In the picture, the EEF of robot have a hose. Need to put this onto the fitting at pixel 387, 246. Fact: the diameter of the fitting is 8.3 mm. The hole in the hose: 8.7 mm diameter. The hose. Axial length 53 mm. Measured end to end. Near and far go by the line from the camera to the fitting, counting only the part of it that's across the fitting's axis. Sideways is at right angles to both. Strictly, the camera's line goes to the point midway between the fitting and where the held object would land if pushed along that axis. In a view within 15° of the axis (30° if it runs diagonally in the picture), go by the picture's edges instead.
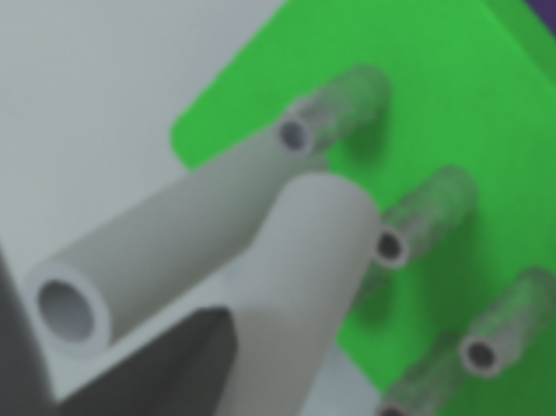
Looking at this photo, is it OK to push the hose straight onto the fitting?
No. Tilt the hose's tail end 17° toward the top of the picture, pivoting on its leading end. Shift the hose 7.7 mm toward the bottom of the picture and 5.4 mm to the far side. Then slide it straight on.
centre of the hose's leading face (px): (330,215)
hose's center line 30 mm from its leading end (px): (248,378)
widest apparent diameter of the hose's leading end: 108 px
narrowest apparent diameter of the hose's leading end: 80 px
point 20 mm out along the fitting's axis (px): (312,309)
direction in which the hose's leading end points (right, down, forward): [0.22, -0.61, 0.76]
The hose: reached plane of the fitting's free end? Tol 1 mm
no
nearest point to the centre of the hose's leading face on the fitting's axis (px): (343,283)
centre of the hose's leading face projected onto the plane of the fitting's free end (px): (376,181)
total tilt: 17°
